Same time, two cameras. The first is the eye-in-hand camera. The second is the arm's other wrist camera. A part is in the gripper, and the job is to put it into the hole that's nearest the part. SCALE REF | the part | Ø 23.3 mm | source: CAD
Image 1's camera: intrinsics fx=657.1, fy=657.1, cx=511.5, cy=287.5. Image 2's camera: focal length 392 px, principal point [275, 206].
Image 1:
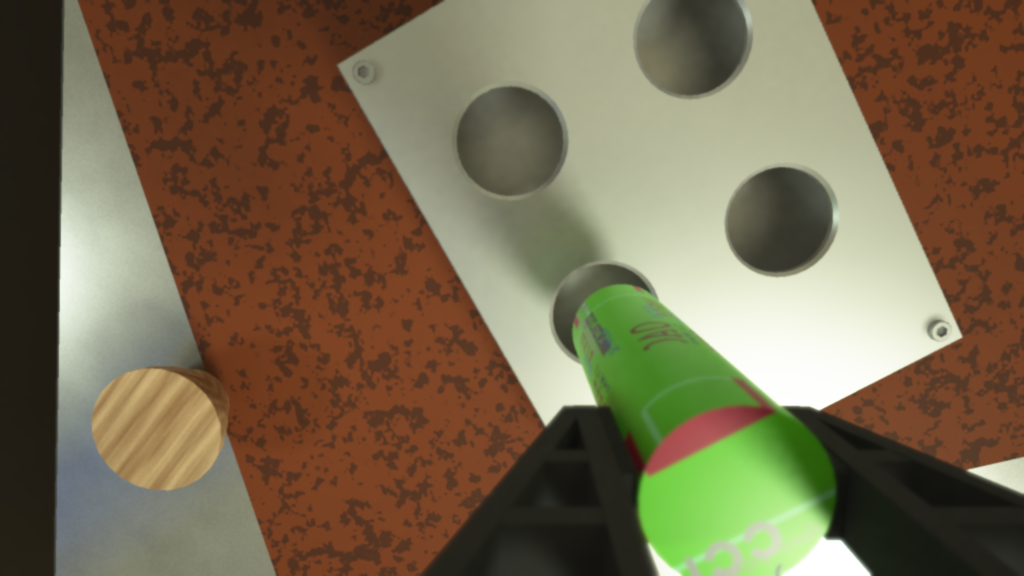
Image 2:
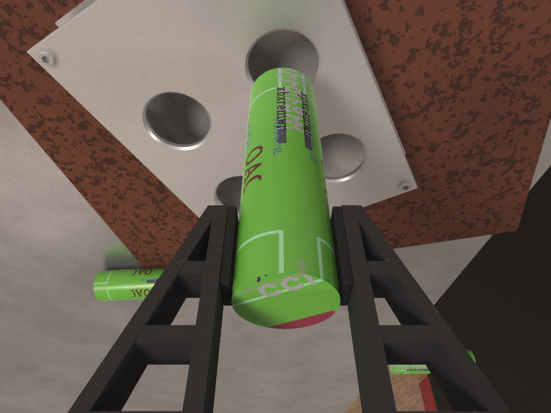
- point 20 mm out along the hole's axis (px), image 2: [284, 93]
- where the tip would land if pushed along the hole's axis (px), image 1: [607, 312]
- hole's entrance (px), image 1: [604, 315]
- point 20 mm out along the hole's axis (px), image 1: [616, 333]
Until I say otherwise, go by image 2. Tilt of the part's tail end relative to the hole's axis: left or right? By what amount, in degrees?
0.2° left
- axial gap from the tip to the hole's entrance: 21.5 mm
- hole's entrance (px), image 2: [283, 67]
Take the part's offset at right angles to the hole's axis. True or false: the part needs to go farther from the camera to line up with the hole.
False
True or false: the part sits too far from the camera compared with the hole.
True
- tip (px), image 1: [620, 331]
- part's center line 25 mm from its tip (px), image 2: [283, 140]
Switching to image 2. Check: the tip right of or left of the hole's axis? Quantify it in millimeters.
0.8 mm left
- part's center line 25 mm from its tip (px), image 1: [640, 360]
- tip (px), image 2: [282, 98]
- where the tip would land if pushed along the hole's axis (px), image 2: [281, 69]
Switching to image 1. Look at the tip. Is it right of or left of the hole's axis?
right
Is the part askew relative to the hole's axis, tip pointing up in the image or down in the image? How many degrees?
0.0°
